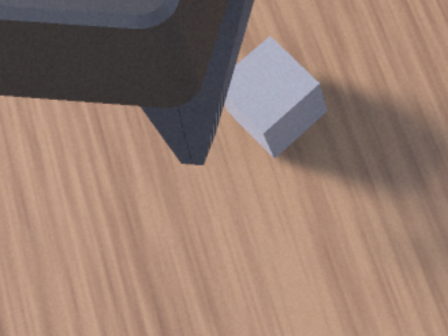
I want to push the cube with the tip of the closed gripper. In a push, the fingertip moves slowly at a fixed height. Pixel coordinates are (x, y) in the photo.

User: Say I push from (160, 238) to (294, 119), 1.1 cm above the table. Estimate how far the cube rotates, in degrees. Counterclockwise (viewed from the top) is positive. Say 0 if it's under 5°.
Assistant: 40
